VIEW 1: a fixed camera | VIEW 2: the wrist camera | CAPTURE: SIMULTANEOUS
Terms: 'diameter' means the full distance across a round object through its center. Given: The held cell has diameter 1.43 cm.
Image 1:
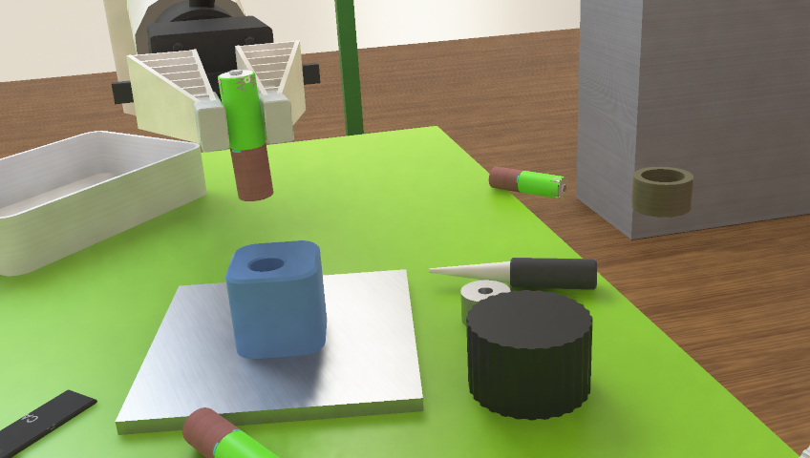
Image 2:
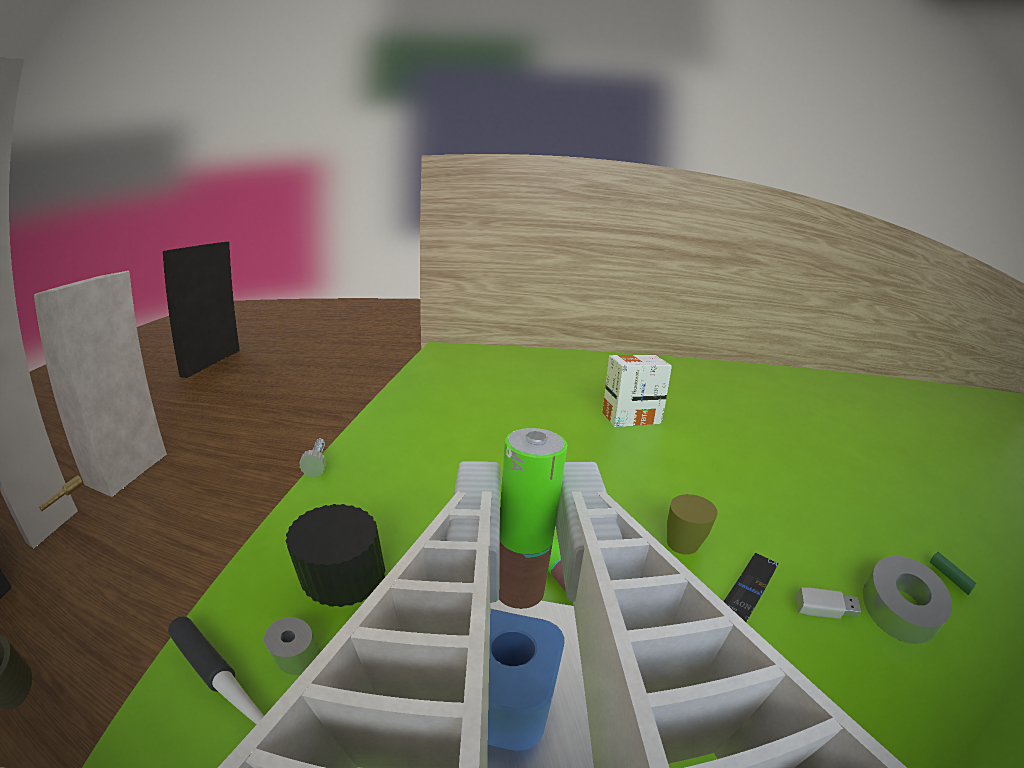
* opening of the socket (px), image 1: [266, 263]
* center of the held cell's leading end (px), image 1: [256, 195]
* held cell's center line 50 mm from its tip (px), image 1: [236, 74]
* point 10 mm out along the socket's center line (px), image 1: [264, 241]
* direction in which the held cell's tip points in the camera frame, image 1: [0.08, 0.92, 0.39]
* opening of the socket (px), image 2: [513, 647]
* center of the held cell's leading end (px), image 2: [519, 591]
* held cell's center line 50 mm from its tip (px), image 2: [536, 440]
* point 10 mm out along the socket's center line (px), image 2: [514, 630]
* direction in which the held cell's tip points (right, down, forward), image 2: [-0.07, 0.94, 0.34]
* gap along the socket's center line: 30.4 mm
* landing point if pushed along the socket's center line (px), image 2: [515, 648]
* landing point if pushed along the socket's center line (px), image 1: [265, 263]
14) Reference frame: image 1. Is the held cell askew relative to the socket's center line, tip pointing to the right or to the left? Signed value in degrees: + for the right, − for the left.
+2
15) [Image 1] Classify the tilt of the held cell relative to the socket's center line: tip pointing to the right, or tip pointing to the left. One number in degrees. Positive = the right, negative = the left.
+2
